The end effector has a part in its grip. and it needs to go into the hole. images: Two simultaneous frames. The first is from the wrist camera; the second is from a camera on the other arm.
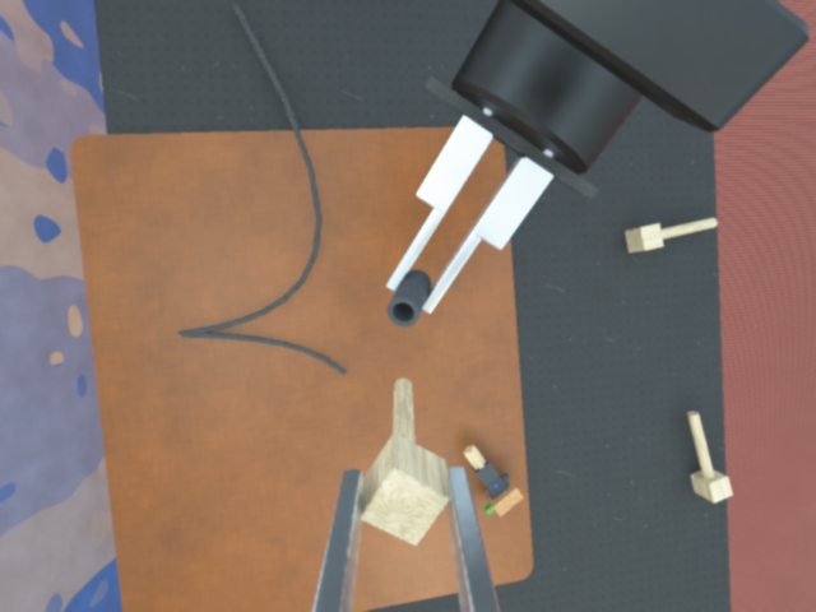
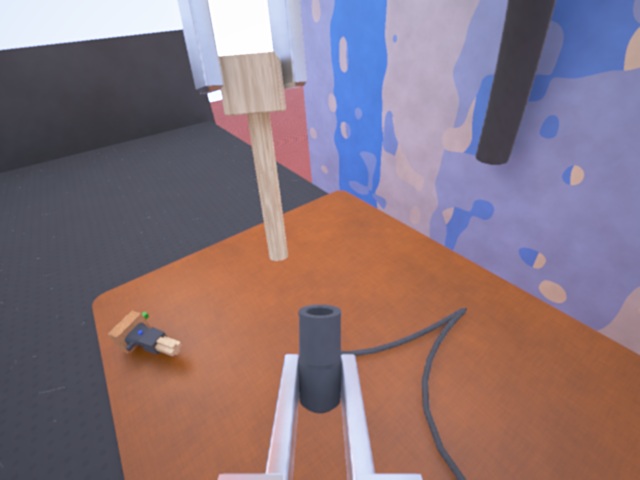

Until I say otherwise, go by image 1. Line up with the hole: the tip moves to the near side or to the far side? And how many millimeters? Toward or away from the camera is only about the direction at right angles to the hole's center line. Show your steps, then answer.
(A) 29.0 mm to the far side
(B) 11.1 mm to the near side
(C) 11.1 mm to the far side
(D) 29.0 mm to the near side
Image 1: tip at (403, 386), hole at (403, 312)
Image 2: tip at (278, 256), hole at (319, 310)
Let g be the gap along the axis, d the offset away from image 1's camera, and s the offset to the right in image 1
s ≈ 13.8 mm
In image 1 it looks 33.4 mm out along the axis: 0.53 g + 0.85 d - 0.06 s = 33.4
In image 2 it looks 25.0 mm out along the axis: 0.95 g + 0.3 d - 0.06 s = 25.0
Solving: g = 18.0 mm, d = 29.0 mm
So: D
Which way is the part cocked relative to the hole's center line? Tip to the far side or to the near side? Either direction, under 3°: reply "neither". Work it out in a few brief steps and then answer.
Tip at (403, 386)
50 mm back along its center line: (403, 445)
If it were straight, that would be at (374, 467)
The difference has a component of 25.7 px to the near side
At about 1.74 px/mm, that's 25.7 / 1.74 = 14.8 mm
Its rear end leans asin(14.8 / 50) = 17° that way, so its tip points to the far side
So: Far side
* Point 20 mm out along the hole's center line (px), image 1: (393, 333)
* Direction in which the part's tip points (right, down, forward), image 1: [-0.02, -0.25, 0.97]
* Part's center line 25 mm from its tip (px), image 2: (271, 205)
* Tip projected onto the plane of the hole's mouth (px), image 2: (279, 293)
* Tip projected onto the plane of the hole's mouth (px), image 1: (410, 365)
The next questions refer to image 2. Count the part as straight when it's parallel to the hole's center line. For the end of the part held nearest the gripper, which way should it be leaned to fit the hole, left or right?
right
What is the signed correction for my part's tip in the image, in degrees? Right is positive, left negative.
-6°
